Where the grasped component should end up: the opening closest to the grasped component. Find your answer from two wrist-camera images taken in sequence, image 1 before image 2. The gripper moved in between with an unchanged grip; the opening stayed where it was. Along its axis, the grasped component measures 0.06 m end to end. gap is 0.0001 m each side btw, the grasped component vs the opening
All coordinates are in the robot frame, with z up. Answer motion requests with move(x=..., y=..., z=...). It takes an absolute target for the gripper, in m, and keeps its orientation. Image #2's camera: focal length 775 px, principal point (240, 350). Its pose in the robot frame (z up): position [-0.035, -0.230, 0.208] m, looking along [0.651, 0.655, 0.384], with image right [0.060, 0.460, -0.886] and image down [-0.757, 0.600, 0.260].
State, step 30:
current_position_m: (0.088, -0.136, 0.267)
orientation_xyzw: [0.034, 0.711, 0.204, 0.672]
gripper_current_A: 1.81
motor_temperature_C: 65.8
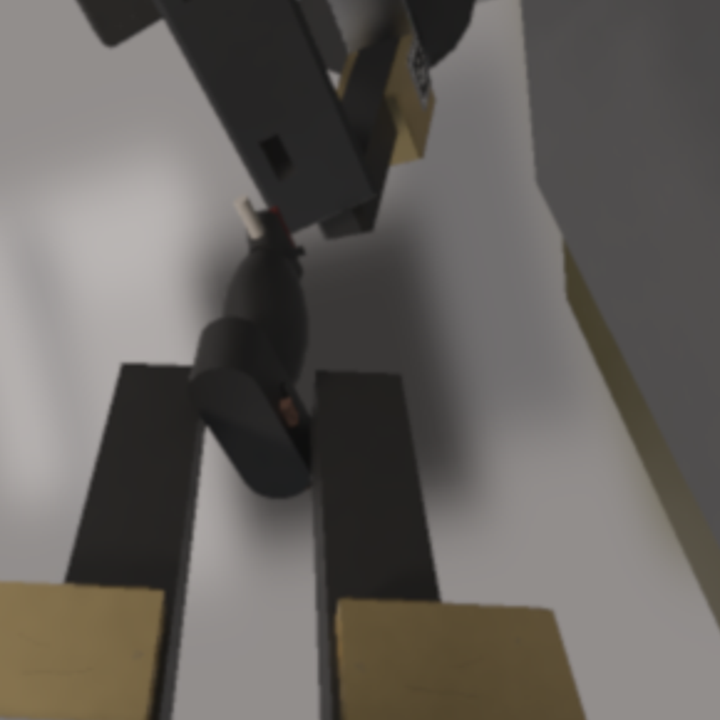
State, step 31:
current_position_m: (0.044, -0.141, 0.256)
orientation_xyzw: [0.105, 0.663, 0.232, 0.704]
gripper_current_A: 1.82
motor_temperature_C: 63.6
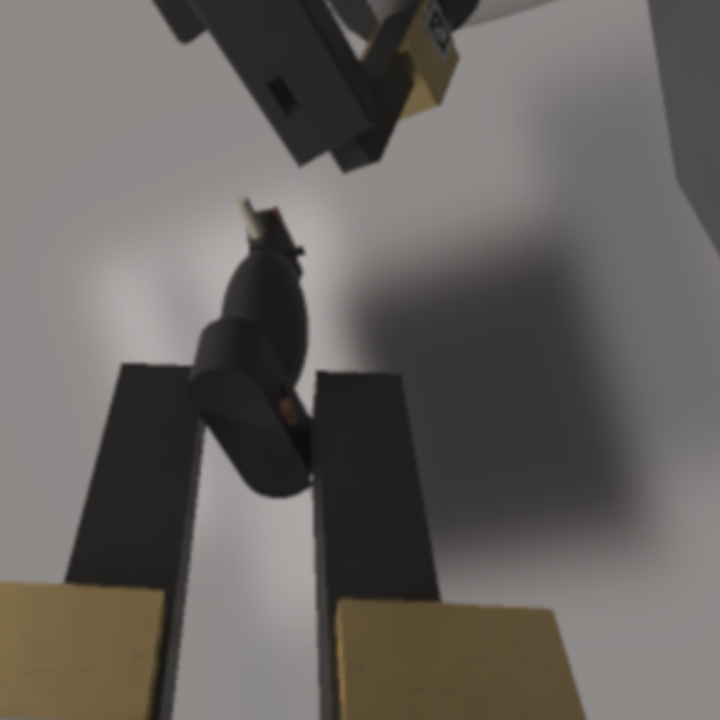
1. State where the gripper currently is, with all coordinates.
(0.044, -0.141, 0.256)
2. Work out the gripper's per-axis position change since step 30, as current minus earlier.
(-0.044, -0.005, -0.011)
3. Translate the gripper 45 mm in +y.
move(x=0.044, y=-0.096, z=0.256)
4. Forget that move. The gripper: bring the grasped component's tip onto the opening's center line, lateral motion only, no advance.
move(x=0.045, y=-0.145, z=0.253)
